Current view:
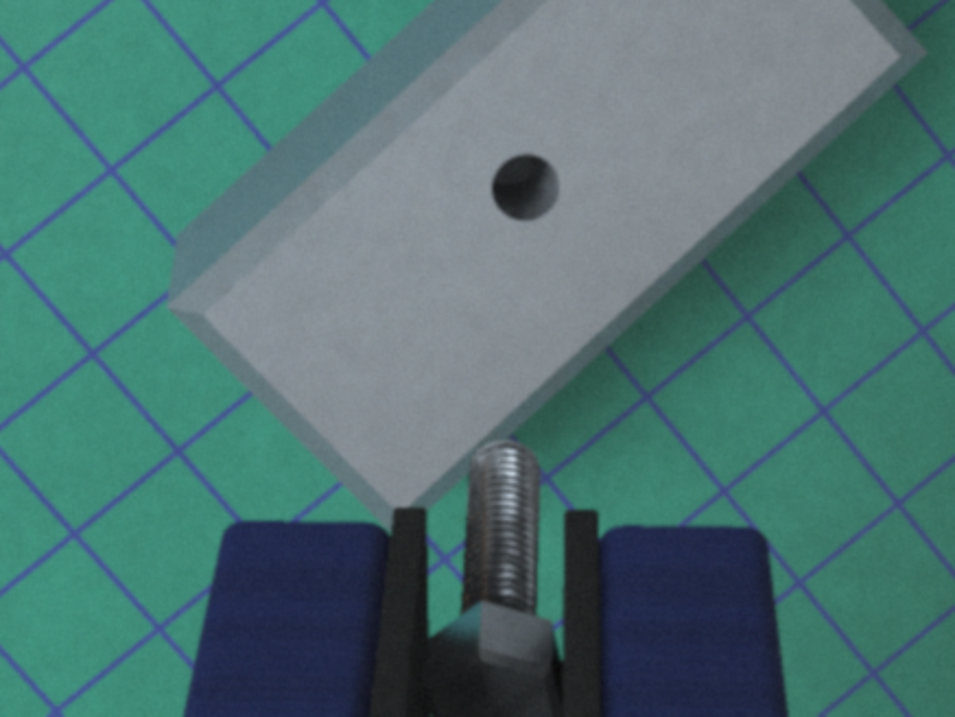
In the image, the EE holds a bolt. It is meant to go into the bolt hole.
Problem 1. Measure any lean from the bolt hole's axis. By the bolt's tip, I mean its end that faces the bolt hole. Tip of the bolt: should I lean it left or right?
Left.

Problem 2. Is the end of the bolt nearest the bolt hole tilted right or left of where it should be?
right

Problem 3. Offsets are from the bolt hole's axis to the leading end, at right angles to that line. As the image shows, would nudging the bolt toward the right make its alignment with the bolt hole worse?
No

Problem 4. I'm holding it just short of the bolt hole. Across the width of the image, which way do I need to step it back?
To the right.

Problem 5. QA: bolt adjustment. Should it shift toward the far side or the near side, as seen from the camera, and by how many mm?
Near side, 6 mm

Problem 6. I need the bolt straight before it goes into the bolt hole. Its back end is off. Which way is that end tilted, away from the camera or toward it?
Away from the camera.
